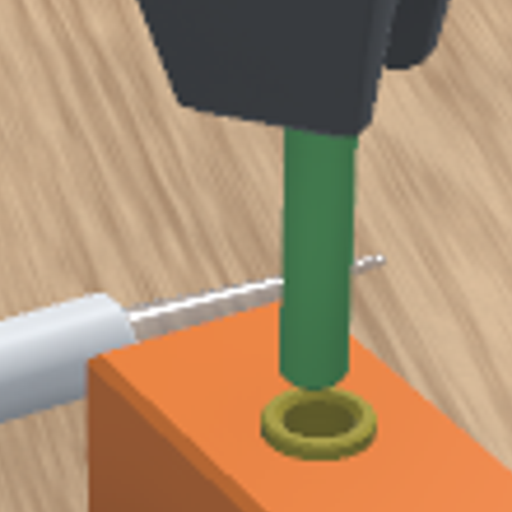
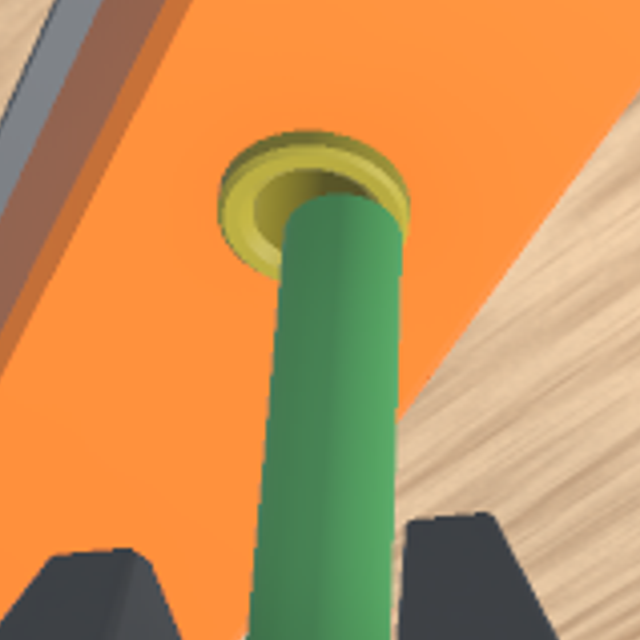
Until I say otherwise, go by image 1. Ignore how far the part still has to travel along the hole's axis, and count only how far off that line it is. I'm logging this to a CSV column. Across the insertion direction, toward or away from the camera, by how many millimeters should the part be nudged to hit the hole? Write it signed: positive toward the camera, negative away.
2.7
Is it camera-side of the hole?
No.
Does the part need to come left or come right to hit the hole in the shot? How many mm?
Right, 0.7 mm
